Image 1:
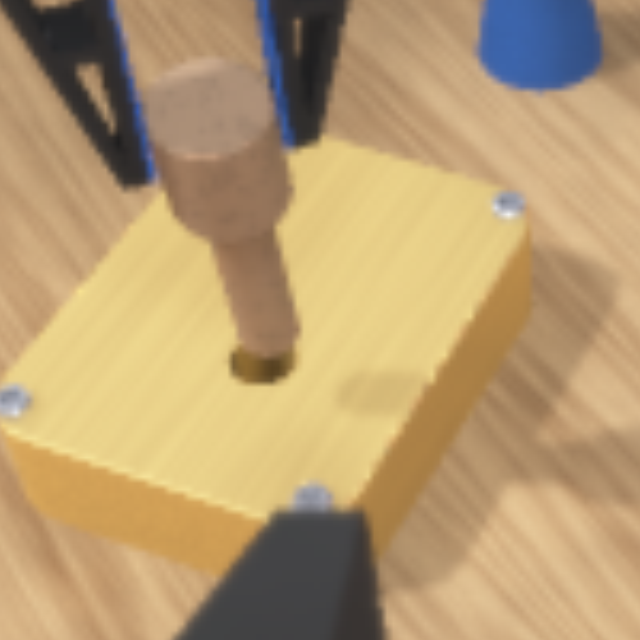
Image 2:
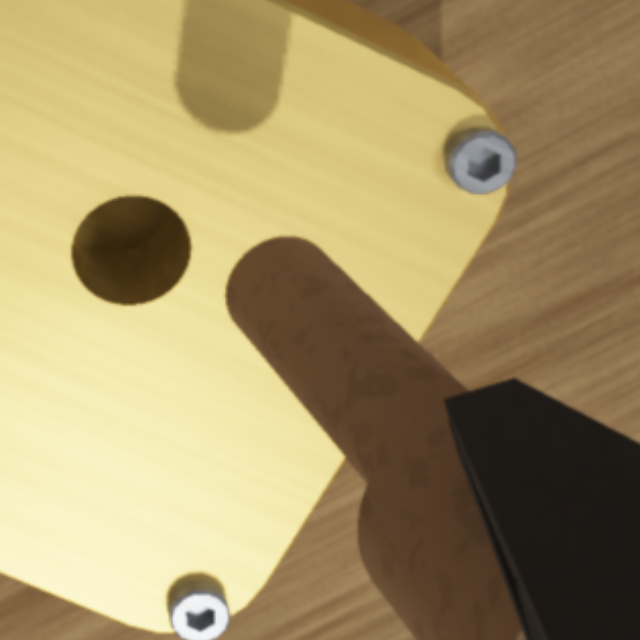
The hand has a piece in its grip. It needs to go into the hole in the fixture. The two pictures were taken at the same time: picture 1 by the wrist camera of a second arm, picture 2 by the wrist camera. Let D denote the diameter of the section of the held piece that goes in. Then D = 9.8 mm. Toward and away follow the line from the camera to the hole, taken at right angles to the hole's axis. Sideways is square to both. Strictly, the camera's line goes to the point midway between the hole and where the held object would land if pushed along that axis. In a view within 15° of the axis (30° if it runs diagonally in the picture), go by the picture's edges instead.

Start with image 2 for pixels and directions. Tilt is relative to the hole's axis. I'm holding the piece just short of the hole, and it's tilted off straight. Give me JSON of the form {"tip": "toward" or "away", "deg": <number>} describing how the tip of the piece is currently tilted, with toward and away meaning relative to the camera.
{"tip": "toward", "deg": 4}
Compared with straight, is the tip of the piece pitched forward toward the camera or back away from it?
The tip is pitched forward toward the camera.
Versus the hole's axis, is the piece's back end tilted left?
no
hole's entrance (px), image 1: (263, 360)
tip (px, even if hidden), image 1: (270, 336)
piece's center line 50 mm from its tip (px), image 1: (211, 123)
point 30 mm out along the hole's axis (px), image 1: (235, 225)
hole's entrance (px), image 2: (131, 251)
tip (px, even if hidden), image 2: (272, 281)
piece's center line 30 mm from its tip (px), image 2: (441, 463)
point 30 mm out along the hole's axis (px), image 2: (182, 404)
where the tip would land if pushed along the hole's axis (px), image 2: (237, 213)
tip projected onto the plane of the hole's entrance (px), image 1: (284, 402)
